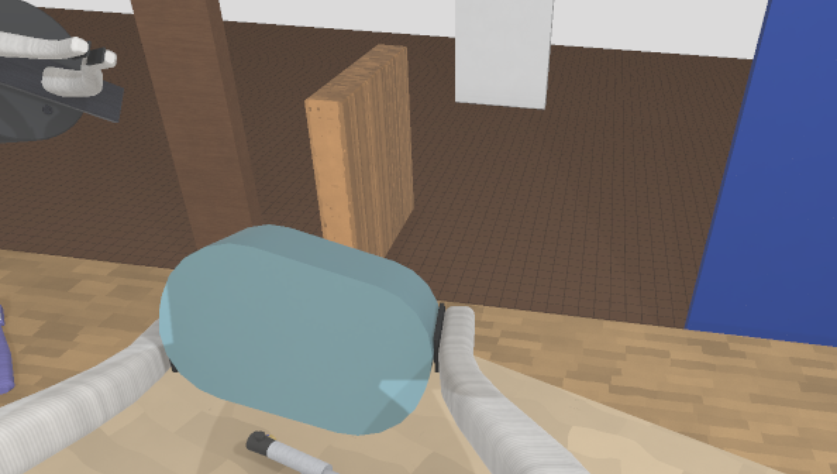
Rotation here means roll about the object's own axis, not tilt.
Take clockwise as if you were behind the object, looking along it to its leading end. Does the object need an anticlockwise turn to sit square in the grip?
yes
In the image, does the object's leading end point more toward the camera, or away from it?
away
